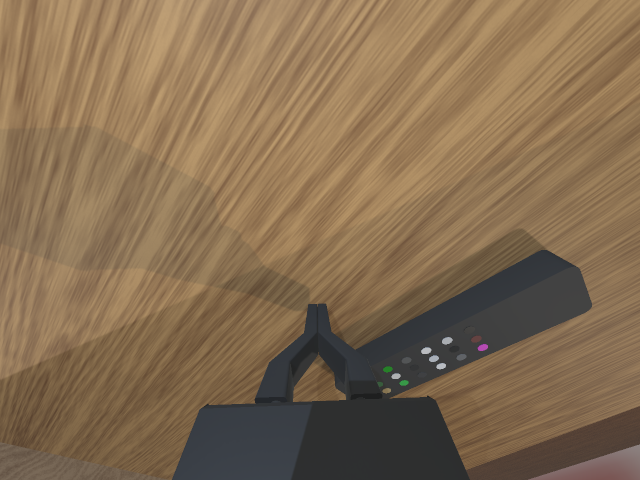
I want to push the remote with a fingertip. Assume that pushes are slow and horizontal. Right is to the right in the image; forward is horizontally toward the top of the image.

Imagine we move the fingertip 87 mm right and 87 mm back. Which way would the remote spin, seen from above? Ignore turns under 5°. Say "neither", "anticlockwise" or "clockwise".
anticlockwise

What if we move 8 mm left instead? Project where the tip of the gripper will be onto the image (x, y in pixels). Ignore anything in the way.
[305, 315]

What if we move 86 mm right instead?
[441, 313]

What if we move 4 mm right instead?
[324, 315]

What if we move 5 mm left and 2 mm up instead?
[310, 318]

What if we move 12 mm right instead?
[334, 315]

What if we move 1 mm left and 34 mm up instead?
[317, 362]
